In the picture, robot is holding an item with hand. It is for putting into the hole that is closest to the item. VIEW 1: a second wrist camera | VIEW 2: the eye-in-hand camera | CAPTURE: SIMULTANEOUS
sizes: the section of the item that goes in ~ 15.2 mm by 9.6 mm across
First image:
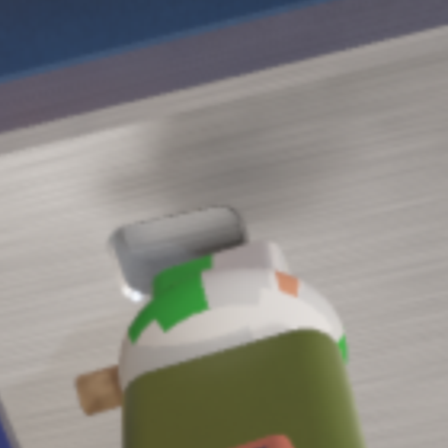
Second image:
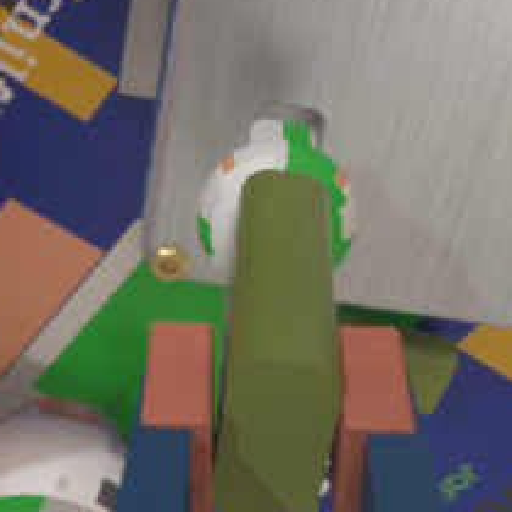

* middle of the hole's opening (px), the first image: [180, 254]
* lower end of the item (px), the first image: [223, 288]
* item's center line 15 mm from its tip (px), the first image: [232, 361]
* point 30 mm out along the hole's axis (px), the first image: [175, 407]
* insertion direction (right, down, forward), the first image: [0.07, -0.54, 0.84]
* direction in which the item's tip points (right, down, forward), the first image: [0.02, -0.48, 0.87]
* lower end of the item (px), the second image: [276, 165]
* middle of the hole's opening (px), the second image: [283, 151]
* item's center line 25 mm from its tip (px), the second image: [275, 261]
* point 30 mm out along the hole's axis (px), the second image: [290, 270]
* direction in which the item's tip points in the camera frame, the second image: [0.10, -0.47, 0.88]
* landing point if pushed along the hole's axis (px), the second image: [274, 117]
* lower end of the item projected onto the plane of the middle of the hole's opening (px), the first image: [222, 226]
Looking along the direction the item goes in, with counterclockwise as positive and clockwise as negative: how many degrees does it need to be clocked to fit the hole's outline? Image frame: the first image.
-3°
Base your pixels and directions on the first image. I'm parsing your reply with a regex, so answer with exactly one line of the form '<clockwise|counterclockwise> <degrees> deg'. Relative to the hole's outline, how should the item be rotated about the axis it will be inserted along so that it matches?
clockwise 3 deg
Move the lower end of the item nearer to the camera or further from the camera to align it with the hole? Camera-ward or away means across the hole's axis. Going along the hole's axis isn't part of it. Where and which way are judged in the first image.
further
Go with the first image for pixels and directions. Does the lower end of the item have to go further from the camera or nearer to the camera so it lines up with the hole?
further
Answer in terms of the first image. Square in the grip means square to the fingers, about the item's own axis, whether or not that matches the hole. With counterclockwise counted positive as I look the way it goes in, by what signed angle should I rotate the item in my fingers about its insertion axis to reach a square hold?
7°
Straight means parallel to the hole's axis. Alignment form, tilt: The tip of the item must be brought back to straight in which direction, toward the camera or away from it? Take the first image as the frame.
The tip must be brought back 3° toward the camera.
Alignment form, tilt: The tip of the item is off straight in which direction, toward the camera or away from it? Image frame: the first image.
The tip is off straight by 3° away from the camera.
